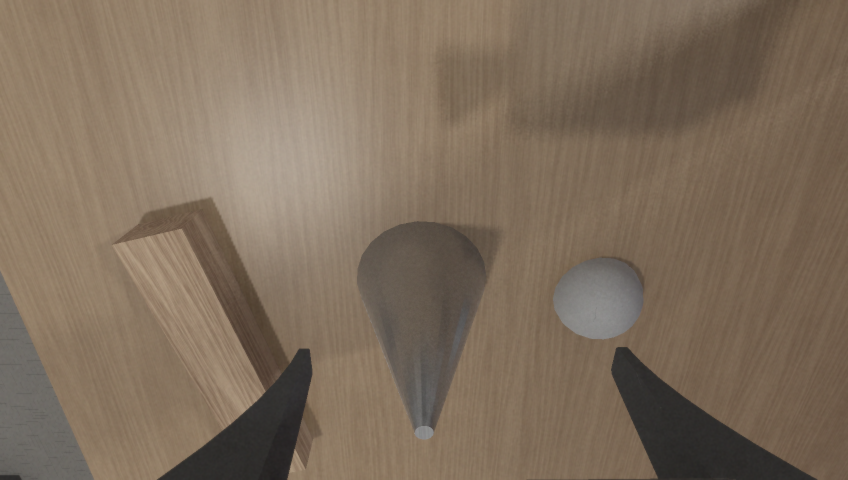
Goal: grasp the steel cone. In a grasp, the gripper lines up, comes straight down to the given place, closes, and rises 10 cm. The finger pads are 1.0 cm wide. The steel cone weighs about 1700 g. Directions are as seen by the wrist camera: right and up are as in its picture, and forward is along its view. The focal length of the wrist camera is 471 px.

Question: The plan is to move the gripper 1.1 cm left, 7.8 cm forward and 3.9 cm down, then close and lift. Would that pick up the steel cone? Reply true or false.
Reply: false
